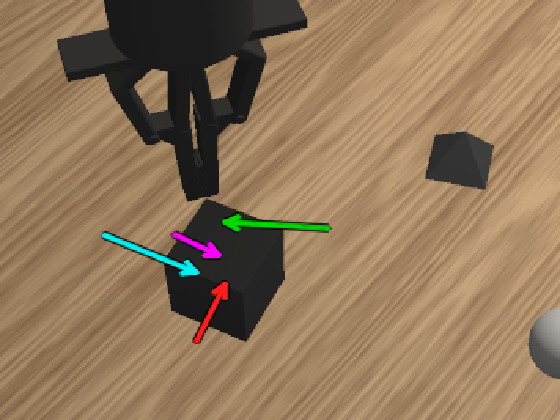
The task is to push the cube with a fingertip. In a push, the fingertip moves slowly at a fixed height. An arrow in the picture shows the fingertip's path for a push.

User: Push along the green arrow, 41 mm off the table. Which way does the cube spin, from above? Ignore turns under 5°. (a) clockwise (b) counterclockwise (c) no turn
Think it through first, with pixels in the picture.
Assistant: The push goes from [327, 228] to [225, 222].
In the picture, it goes mostly left.
The center of mass is at [226, 270]. Projected to the push's height, it's at [224, 249].
The push's line passes above the center of mass.
Pushing left, above the center of mass, turns it counterclockwise.
Answer: b
